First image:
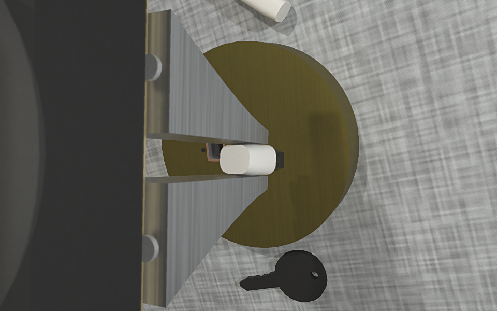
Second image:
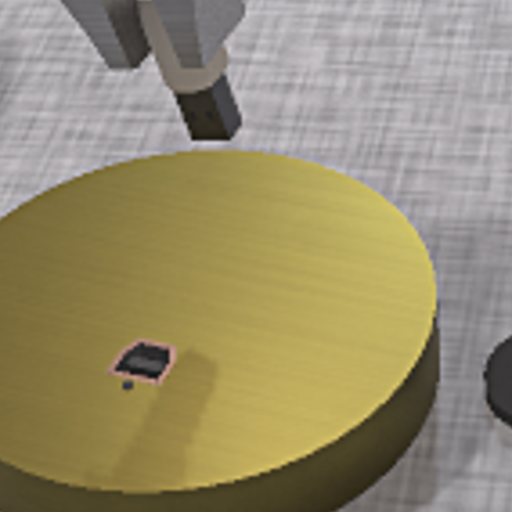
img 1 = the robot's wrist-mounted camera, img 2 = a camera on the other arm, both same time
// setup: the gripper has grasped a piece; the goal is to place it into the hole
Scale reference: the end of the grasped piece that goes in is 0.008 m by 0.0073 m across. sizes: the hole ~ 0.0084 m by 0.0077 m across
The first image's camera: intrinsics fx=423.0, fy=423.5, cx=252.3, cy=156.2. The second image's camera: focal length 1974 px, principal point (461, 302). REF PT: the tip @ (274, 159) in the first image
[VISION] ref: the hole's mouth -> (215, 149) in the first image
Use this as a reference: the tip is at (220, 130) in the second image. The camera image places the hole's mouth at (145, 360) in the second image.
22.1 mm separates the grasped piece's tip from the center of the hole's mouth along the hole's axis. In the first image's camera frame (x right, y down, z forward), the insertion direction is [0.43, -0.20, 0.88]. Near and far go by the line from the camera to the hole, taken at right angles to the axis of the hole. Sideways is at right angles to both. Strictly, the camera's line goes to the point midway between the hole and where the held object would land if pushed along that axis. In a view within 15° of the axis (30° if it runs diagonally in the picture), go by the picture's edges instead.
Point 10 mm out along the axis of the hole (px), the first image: (204, 154)
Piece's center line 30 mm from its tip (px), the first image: (235, 159)
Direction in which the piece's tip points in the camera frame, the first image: [0.44, 0.01, 0.90]
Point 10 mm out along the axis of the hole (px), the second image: (136, 317)
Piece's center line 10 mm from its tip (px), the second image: (202, 83)
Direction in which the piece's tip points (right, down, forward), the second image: [0.24, 0.77, 0.59]
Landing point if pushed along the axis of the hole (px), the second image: (234, 225)
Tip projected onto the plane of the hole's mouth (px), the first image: (295, 148)
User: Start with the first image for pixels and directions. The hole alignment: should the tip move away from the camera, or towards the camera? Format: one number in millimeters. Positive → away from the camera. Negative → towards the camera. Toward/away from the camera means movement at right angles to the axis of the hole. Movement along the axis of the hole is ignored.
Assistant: 36
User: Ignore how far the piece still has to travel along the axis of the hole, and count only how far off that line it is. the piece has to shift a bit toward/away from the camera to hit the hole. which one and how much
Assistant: away, 36 mm
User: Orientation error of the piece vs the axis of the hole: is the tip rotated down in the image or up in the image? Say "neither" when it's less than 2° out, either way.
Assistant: Down
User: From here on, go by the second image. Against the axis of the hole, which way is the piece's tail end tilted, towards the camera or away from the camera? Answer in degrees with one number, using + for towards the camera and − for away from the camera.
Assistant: -6.5
